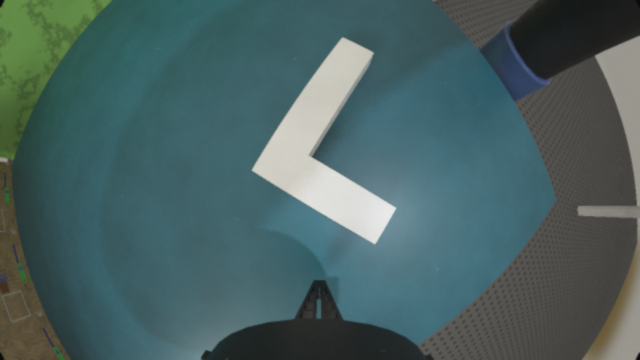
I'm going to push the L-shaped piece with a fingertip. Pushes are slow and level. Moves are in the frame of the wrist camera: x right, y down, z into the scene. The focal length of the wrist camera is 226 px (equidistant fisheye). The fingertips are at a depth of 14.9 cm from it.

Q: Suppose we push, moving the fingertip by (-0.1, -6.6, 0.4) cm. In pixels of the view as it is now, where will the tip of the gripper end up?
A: (318, 189)

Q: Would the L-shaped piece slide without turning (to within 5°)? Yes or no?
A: Yes

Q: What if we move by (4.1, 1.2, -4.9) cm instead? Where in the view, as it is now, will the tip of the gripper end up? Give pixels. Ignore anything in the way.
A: (394, 334)

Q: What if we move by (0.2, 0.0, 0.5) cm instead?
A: (321, 279)

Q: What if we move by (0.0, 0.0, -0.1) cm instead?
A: (319, 282)

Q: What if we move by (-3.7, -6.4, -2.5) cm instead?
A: (254, 195)

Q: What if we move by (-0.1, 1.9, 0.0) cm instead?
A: (318, 304)

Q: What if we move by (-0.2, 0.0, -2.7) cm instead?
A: (316, 301)
